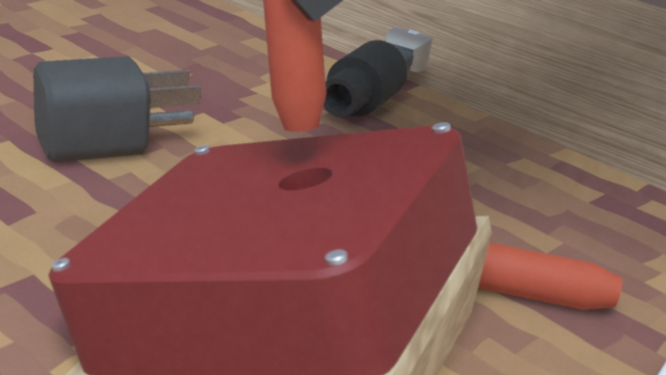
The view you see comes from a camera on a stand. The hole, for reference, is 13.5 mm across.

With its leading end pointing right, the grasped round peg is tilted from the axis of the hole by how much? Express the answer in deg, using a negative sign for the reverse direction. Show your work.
Leading end at (301, 127)
30 mm back along its center line: (291, 2)
If it were straight, that would be at (272, 7)
The difference has a component of 19.8 px right
At about 4.3 px/mm, that's 19.8 / 4.3 = 4.6 mm
Its rear end leans asin(4.6 / 30) = 9° that way, so its leading end points left
=> -9
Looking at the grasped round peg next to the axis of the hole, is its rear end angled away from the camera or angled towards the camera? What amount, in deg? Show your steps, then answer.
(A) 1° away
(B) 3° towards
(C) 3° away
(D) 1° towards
If it were straight, the grasped round peg would be seen about 73° from end-on
It's seen about 76° from end-on
Its rear end leans 76 - 73 = 3° away from the camera, so its leading end points towards the camera
=> C
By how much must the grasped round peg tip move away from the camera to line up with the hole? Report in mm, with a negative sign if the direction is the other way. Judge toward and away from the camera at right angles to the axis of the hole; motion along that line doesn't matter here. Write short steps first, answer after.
Leading end at (301, 127), hole at (305, 178)
Gap along the axis ≈ 10.3 mm
Pushed straight in, it lands at (310, 166)
Its miss has a component of 11.0 px away from the camera
Scale that way ≈ 1.33 px/mm
Offset = 11.0 / 1.33 = 8.3 mm
=> -8.3
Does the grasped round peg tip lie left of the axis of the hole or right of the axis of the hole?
right
